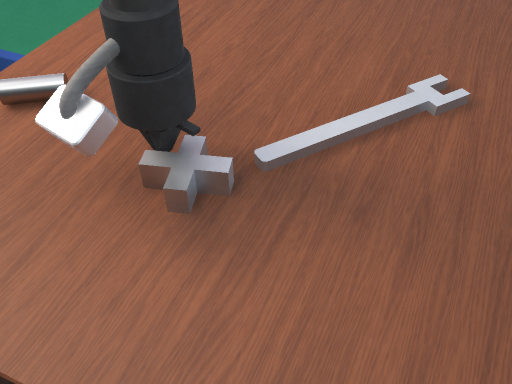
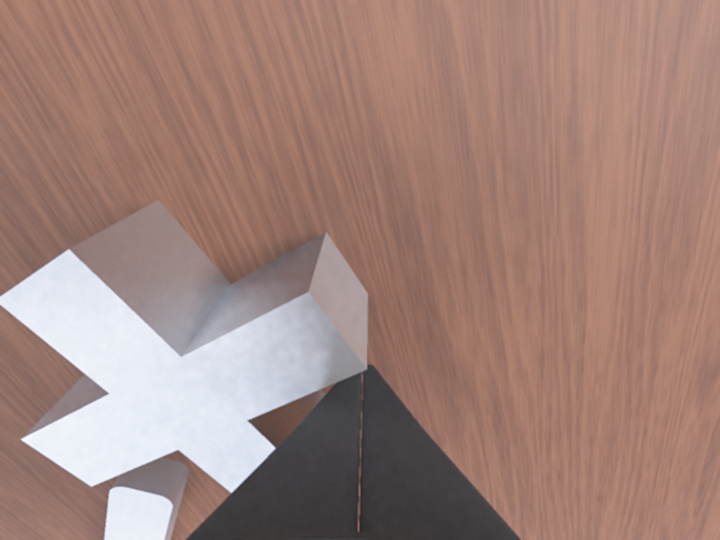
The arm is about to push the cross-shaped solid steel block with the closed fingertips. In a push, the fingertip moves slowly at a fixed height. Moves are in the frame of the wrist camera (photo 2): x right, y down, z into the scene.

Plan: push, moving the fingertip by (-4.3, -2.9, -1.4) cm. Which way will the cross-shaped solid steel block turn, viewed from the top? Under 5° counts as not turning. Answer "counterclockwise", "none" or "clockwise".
counterclockwise

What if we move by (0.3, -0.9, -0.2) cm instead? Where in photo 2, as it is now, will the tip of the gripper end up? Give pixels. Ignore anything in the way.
(372, 354)

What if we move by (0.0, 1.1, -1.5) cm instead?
(362, 445)
